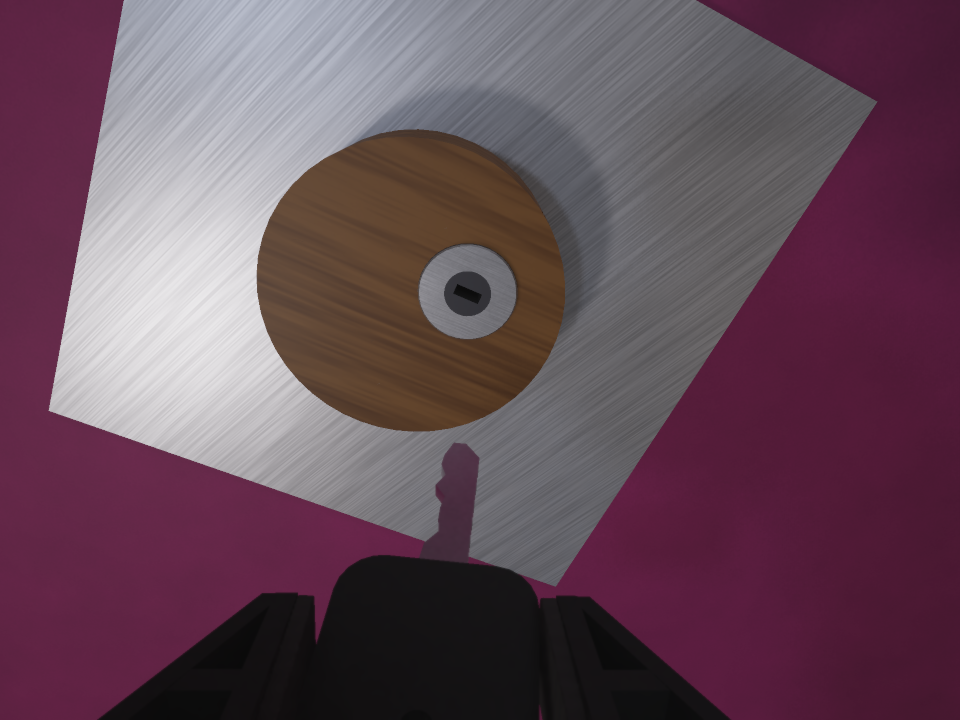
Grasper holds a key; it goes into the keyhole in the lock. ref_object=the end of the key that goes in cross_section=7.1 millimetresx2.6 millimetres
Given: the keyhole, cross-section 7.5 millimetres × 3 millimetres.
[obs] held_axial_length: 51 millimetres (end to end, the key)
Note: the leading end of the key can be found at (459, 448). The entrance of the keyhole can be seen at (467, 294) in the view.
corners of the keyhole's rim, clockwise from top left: (457, 283), (482, 294), (477, 304), (453, 293)
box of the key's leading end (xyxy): [453, 442, 466, 454]
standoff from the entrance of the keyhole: 73.3 mm
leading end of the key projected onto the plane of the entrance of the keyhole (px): (466, 305)
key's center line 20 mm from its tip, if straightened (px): (456, 526)
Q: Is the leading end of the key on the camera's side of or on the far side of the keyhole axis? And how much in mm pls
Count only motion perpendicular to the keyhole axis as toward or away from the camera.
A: 3.4 mm to the far side
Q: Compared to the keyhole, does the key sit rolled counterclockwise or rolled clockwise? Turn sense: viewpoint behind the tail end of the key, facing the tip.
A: counterclockwise
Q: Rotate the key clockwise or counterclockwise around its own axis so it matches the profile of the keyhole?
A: clockwise
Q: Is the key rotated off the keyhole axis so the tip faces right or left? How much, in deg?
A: 4° right
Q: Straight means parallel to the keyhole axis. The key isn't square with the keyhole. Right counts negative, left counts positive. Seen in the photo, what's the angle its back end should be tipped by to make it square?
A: -4°
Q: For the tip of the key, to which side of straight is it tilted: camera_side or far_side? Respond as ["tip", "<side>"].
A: ["tip", "camera_side"]
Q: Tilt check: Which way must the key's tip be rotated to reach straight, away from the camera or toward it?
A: The tip must be rotated 12° away from the camera.
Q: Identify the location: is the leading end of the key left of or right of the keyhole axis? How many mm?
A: 0.1 mm left
